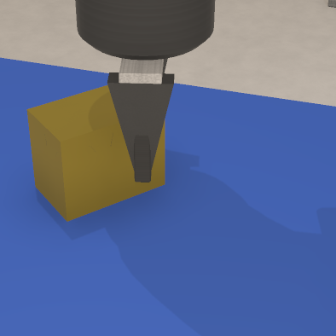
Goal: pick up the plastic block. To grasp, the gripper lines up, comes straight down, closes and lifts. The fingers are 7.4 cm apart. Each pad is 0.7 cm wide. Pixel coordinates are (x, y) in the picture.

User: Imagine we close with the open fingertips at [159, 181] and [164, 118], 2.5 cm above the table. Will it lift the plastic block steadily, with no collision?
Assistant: No.
